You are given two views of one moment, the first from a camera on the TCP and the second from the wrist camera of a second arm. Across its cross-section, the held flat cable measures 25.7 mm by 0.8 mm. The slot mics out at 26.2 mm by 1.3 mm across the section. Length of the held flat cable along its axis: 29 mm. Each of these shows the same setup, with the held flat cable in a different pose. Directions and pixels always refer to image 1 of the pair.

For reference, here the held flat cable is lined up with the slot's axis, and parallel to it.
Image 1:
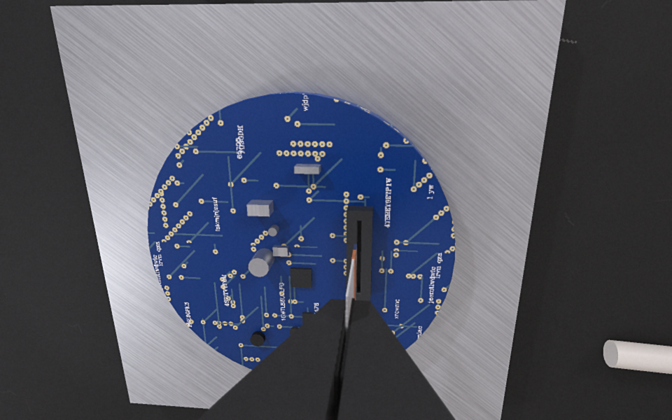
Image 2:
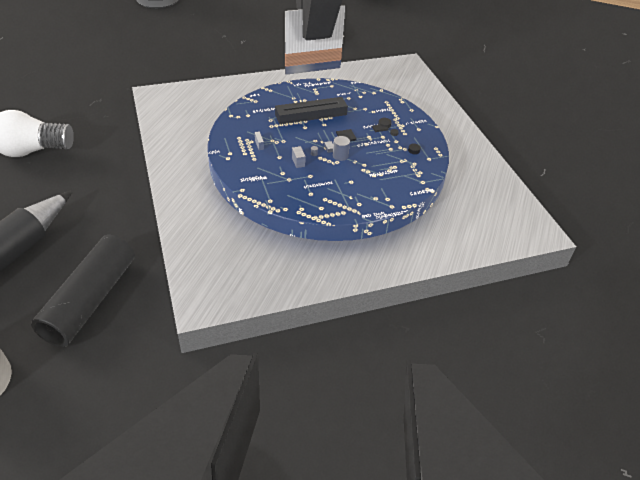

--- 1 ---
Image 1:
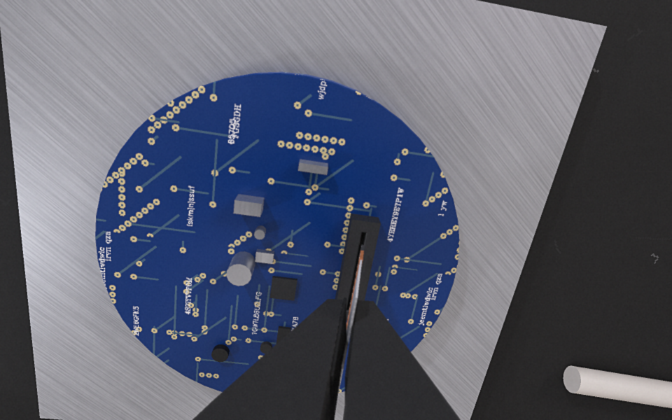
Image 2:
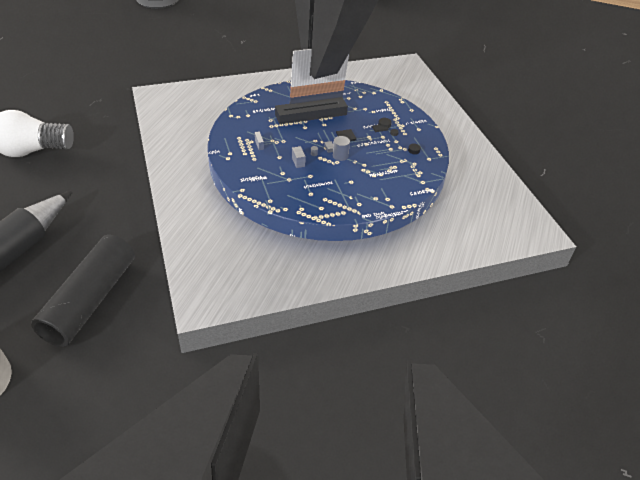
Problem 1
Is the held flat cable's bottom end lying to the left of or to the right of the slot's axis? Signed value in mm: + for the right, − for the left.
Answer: -0.8

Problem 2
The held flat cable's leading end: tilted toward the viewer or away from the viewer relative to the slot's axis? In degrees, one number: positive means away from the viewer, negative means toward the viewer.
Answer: 3

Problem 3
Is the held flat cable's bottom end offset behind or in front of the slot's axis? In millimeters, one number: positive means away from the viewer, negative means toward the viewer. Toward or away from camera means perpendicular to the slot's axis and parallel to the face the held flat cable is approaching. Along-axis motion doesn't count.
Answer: 2.1

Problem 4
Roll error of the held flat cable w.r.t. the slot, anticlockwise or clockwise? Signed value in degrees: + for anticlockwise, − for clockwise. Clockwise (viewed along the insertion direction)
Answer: 0

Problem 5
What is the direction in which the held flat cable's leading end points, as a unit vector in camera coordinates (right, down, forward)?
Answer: [0.09, -0.32, 0.94]
